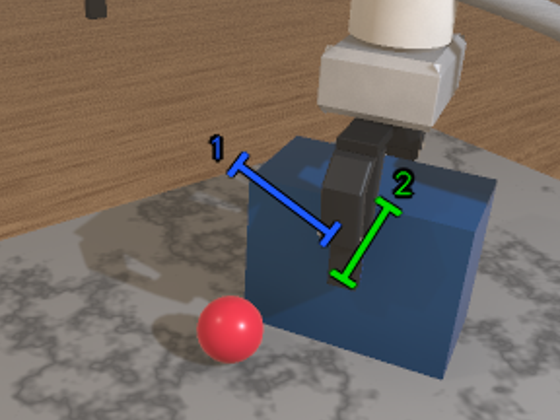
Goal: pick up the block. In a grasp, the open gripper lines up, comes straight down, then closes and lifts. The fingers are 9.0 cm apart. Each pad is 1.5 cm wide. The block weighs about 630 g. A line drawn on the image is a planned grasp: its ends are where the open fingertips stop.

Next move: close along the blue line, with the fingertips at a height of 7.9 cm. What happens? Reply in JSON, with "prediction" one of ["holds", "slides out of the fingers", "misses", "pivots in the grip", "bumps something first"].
{"prediction": "slides out of the fingers"}
